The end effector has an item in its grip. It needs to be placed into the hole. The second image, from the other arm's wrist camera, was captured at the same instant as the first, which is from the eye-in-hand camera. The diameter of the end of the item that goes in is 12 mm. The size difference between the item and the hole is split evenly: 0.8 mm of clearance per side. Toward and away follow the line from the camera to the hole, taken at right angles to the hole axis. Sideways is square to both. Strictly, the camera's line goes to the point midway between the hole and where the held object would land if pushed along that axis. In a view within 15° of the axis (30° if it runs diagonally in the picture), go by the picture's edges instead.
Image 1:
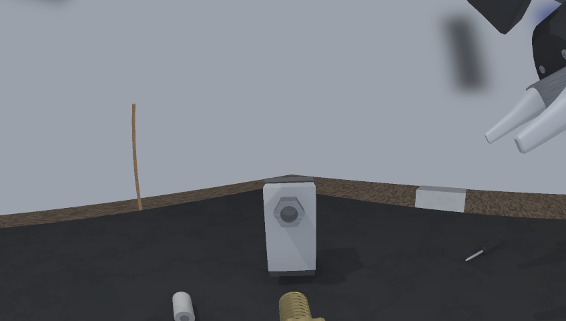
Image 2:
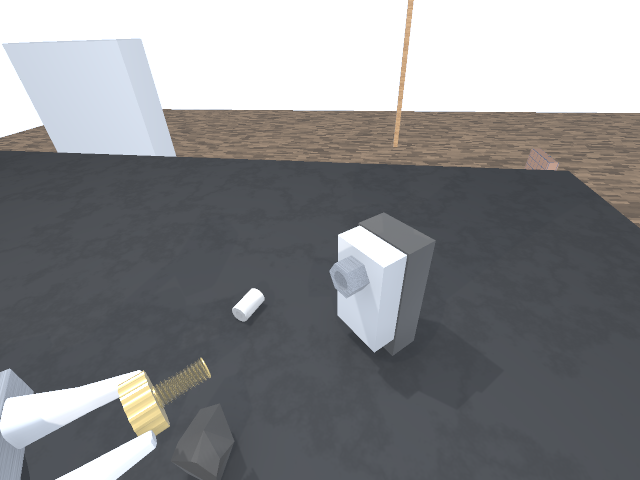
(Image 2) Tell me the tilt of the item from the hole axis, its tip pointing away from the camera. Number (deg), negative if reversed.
+3

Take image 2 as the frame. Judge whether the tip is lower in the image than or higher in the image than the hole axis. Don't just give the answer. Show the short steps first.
Tip at x=206, y=367, hole at x=340, y=281
Gap along the axis ≈ 89.5 mm
Pushed straight in, it lands at x=341, y=294
Its miss has a component of 12.1 px down in the image
Scale that way ≈ 1.57 px/mm
Offset = 12.1 / 1.57 = 7.7 mm
Answer: lower

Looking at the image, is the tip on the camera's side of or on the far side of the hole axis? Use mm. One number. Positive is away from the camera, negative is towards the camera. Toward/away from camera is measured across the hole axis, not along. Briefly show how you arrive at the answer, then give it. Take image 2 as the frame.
Image 2: tip at x=206, y=367, hole at x=340, y=281
Image 1: tip at x=292, y=301, hole at x=289, y=214
Let g be the gap along the axis, d the offset away from image 2's camera, and s the offset downward in image 2
s ≈ 7.7 mm
In image 2 it looks 82.5 mm out along the axis: 0.89 g + 0.46 d - 0.01 s = 82.5
In image 1 it looks 1.7 mm across the axis (right is positive): -0.62 d + 0.79 s = 1.7
Solving: g = 89.1 mm, d = 7.1 mm
Answer: +7.1

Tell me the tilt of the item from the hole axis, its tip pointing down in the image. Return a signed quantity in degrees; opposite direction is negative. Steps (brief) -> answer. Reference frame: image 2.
Tip at x=206, y=367
30 mm back along its center line: x=145, y=404
If it were straight, that would be at x=143, y=400
The difference has a component of 4.1 px down in the image
At about 2.17 px/mm, that's 4.1 / 2.17 = 1.9 mm
Its tail end leans asin(1.9 / 30) = 4° that way, so its tip points up in the image
Answer: -4

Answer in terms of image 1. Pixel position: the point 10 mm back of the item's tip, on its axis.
x=295, y=317

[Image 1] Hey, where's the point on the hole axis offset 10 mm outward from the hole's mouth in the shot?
x=289, y=218

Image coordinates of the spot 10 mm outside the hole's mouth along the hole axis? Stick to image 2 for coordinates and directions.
x=327, y=287

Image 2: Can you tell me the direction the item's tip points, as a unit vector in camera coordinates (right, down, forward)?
[0.77, -0.38, 0.52]

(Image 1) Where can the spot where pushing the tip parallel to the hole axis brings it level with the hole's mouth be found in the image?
x=291, y=227

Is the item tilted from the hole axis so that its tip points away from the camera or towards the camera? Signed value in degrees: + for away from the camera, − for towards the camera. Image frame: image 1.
0
